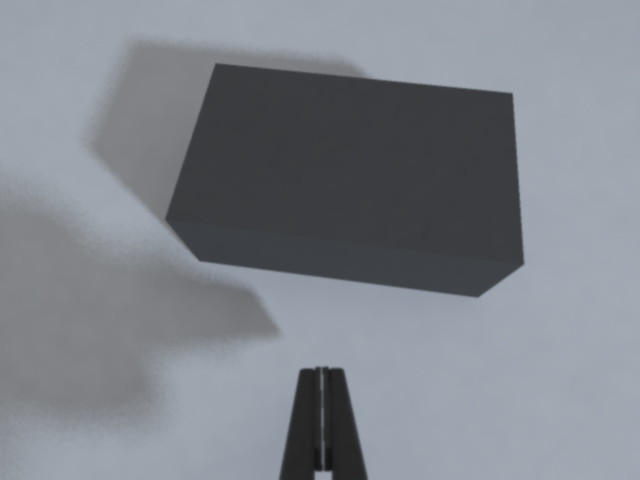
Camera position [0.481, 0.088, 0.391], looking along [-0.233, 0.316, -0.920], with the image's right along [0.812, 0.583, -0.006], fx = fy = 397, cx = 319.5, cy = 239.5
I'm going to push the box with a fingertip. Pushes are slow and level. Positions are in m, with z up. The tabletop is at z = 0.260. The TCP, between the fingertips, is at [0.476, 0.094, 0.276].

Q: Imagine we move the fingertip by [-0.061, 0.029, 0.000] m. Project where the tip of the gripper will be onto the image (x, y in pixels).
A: [224, 189]

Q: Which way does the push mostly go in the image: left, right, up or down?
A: up

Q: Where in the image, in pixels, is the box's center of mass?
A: [347, 181]

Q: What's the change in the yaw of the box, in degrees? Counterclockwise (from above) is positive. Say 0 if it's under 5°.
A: -23
